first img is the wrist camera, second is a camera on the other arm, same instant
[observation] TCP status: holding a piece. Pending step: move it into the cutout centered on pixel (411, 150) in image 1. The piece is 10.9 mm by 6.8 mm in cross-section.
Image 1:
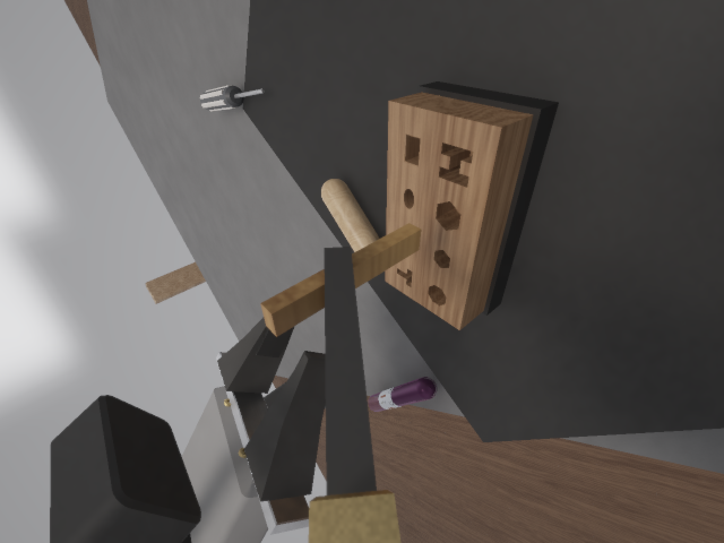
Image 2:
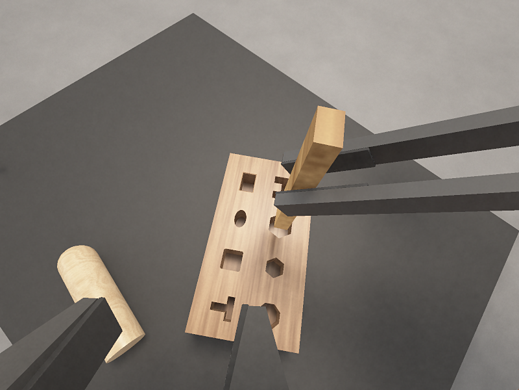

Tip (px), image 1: (414, 236)
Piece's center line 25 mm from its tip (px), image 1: (372, 260)
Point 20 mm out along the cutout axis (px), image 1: (380, 162)
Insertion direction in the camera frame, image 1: [0.75, -0.42, 0.51]
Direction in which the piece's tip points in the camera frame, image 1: [0.74, -0.43, 0.52]
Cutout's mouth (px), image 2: (247, 182)
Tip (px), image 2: (282, 218)
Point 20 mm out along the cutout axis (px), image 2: (248, 166)
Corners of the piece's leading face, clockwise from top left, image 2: (277, 207), (290, 210), (287, 230), (273, 227)
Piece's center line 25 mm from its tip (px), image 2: (291, 200)
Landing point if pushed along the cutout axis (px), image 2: (277, 229)
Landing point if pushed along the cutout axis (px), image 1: (444, 219)
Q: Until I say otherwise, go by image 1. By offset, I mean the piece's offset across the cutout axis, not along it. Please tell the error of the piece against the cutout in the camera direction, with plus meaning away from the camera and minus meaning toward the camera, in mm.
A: -2 mm
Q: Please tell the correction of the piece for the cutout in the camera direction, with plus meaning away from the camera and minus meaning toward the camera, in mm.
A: +2 mm
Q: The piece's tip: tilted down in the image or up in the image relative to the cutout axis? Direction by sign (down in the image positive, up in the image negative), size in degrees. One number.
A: -0.6
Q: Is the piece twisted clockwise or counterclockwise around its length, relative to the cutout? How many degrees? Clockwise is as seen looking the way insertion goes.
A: 1.7 degrees clockwise
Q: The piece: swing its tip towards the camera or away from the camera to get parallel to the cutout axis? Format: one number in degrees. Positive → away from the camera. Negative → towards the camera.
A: -0.8
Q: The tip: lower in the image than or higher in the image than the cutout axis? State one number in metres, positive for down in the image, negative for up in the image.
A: 0.035
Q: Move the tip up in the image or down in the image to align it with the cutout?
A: Up
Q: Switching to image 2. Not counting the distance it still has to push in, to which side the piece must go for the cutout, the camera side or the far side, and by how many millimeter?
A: To the far side, 27 mm.
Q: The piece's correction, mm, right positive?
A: -23 mm
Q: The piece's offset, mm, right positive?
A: 23 mm
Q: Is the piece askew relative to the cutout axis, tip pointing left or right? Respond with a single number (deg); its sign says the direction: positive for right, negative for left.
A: -1.0
